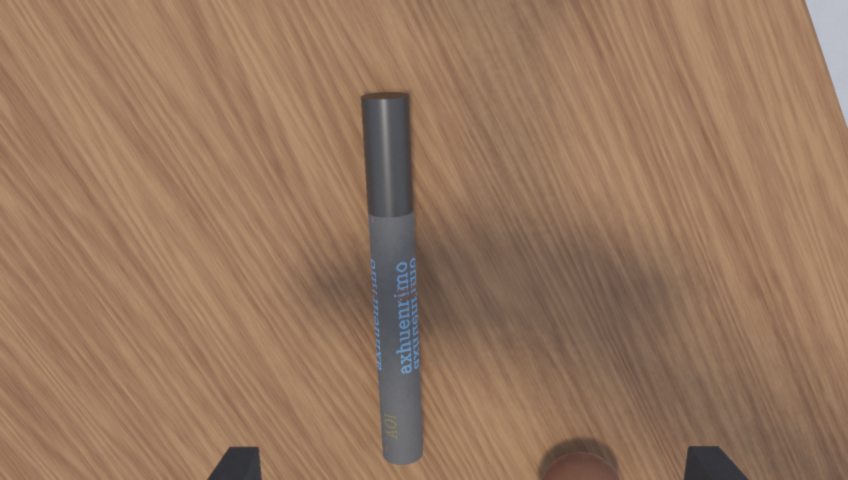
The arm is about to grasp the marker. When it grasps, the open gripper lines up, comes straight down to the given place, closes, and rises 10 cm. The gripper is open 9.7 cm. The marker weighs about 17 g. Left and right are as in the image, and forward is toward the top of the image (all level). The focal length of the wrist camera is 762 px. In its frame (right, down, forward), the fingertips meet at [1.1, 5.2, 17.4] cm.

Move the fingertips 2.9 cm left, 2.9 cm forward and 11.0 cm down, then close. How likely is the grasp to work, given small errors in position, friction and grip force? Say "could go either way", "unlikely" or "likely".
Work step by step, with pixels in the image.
Open fingertips: [236, 206] and [511, 205]
Their height above the table: 0.6 cm
Way in: clear.
The fingers overlap it by 1.0 cm from their tips.
Width at the pads: 1.6 cm
Once gripped, the pads press on it head-on.
Weight: about 17 g
Center of mass: [394, 288], 3.0 cm horizontally from the middle of where it's gripped
The pads can hold that.
Answer: likely

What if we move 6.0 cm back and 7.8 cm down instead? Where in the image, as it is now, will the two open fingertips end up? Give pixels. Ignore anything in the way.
[318, 475] and [594, 475]
